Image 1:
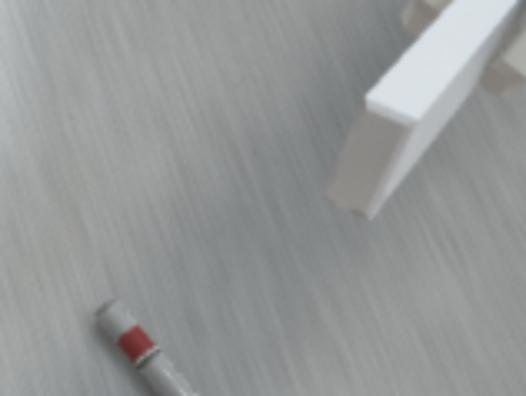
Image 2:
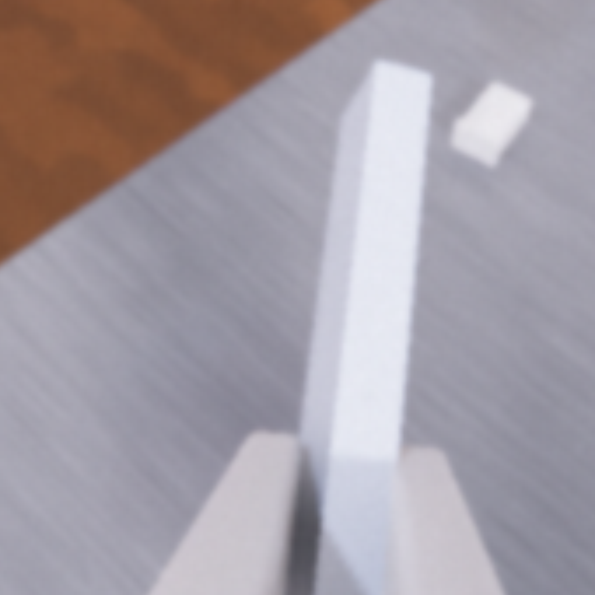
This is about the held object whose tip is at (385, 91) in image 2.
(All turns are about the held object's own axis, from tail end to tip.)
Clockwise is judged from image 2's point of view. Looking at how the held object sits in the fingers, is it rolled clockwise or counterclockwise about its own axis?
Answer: clockwise
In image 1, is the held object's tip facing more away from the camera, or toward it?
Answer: toward
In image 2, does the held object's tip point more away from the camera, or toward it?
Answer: away
